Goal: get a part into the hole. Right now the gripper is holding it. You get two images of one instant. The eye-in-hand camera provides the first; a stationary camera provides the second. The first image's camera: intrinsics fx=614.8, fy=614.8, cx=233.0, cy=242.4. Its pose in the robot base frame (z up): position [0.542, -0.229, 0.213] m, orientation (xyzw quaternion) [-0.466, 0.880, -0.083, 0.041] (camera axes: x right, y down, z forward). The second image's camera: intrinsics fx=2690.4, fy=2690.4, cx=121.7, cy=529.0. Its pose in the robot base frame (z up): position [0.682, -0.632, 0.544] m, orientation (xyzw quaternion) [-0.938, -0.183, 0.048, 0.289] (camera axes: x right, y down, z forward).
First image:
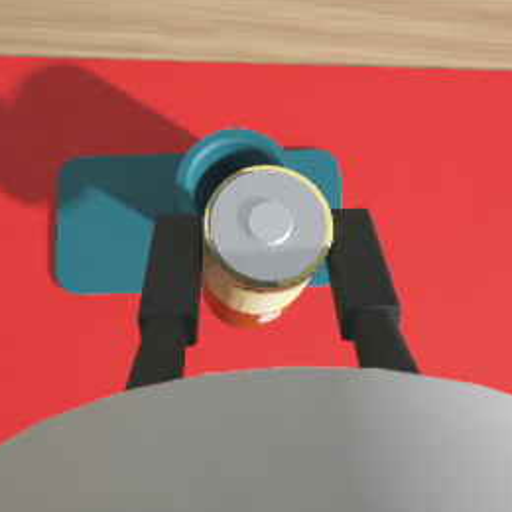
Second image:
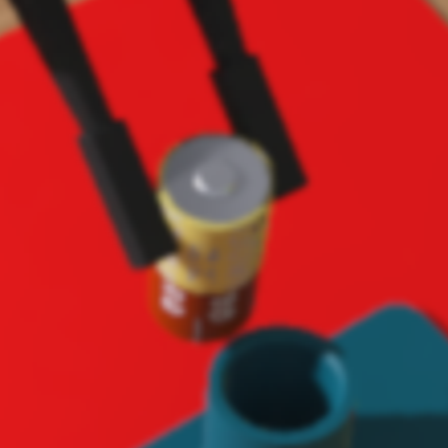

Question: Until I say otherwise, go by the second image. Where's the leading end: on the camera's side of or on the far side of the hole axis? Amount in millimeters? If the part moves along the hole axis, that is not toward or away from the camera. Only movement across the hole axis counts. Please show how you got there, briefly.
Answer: The second image: leading end at [201, 297], hole at [282, 383]
The first image: leading end at [248, 283], hole at [236, 185]
Let g be the gap along the axis, d the offset away from the second image's camera, and s the offset to the right in the second image
s ≈ -20.8 mm
In the second image it looks 18.3 mm out along the axis: 0.61 g + 0.79 d + 0.02 s = 18.3
In the first image it looks -26.8 mm out along the axis: 0.27 g - 0.77 d + 0.58 s = -26.8
Solving: g = 4.1 mm, d = 20.6 mm
Answer: Far side, 20.6 mm
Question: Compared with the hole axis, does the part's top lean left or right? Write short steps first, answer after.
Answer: Leading end at [201, 297]
50 mm back along its center line: [216, 179]
If it were straight, that would be at [210, 156]
The difference has a component of 7.4 px right
At about 4.49 px/mm, that's 7.4 / 4.49 = 1.6 mm
Its top leans asin(1.6 / 50) = 2° that way, so its leading end points left
Answer: Right
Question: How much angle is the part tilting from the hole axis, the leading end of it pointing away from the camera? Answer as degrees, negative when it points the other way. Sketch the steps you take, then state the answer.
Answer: If it were straight, the part would be seen about 39° from end-on
It's seen about 32° from end-on
Its top leans 39 - 32 = 7° towards the camera, so its leading end points away from the camera
Answer: 7
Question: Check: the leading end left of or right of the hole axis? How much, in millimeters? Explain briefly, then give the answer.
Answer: Leading end at [201, 297], hole at [282, 383]
Gap along the axis ≈ 3.9 mm
Pushed straight in, it lands at [201, 307]
Its miss has a component of 87.5 px left
Scale that way ≈ 4.21 px/mm
Offset = 87.5 / 4.21 = 20.8 mm
Answer: Left, 20.8 mm
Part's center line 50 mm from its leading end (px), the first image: [268, 223]
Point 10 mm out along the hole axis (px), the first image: [237, 175]
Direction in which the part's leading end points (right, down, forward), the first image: [-0.06, 0.30, 0.95]
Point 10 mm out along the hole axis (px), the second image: [285, 357]
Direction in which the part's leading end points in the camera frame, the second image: [-0.04, 0.45, 0.89]
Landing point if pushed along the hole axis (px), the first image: [247, 284]
